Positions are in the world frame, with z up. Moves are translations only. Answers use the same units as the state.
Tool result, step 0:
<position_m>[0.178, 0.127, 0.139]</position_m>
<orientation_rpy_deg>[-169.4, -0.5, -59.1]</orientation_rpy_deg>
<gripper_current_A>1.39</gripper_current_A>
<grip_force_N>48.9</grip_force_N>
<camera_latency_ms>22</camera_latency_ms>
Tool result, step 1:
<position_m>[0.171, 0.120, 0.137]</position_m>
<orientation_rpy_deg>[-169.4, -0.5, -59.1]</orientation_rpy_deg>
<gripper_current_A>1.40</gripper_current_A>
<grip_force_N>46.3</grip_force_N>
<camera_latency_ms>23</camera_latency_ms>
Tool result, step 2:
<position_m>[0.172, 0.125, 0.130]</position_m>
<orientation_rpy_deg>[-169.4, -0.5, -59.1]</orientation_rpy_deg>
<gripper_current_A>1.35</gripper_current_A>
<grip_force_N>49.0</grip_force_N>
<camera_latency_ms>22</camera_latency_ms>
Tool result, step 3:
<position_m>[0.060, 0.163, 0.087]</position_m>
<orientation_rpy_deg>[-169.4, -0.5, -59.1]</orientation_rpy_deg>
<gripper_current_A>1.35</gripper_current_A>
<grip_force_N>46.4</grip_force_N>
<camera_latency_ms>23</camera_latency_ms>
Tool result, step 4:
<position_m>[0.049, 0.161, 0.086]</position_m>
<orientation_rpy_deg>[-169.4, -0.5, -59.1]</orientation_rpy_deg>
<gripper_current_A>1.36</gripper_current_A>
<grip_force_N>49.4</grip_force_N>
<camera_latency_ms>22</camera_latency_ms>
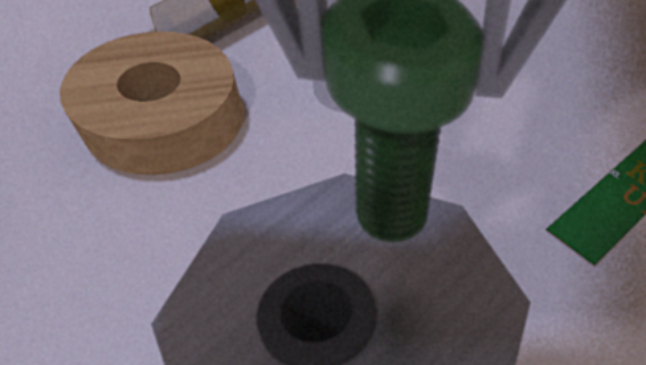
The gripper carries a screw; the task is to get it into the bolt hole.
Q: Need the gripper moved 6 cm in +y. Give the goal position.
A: [0.049, 0.221, 0.086]
